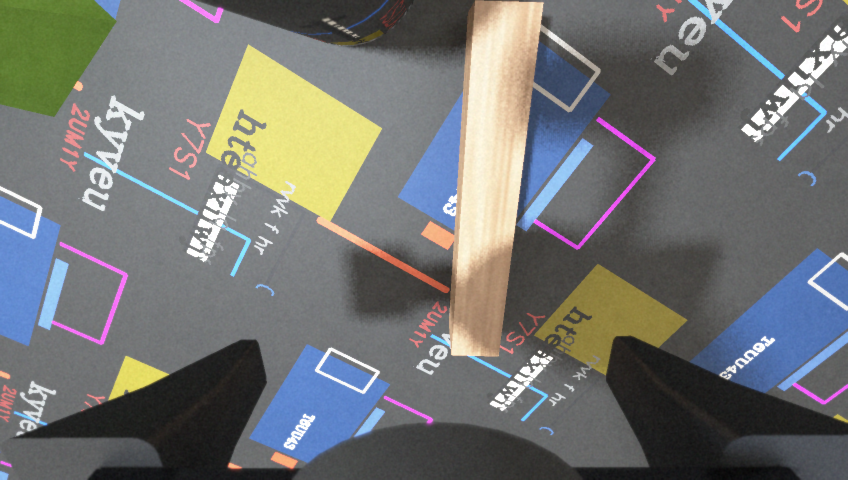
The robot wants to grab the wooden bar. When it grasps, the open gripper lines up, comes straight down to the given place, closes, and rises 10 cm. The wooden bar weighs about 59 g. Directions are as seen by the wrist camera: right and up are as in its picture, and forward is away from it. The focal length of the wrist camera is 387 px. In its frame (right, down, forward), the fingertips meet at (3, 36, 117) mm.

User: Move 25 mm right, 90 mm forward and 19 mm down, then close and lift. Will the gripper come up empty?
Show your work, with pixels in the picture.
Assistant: Open fingertips: (379, 344) and (575, 342)
Their height above the table: 12 mm
Way in: clear.
The fingers overlap it by 15 mm from their tips.
Width at the pads: 23 mm
Once gripped, the pads press on it head-on.
Weight: about 59 g
Center of mass: (484, 201), 75 mm horizontally from the middle of where it's gripped
The pads can hold that.
Answer: No.

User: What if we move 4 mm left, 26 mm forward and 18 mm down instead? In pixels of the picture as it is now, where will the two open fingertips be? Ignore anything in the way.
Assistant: (280, 388) and (564, 386)

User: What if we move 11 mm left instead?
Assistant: (227, 361) and (573, 358)

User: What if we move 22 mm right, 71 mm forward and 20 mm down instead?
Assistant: (368, 357) and (585, 355)

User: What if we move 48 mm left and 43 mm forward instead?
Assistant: (189, 328) and (441, 326)
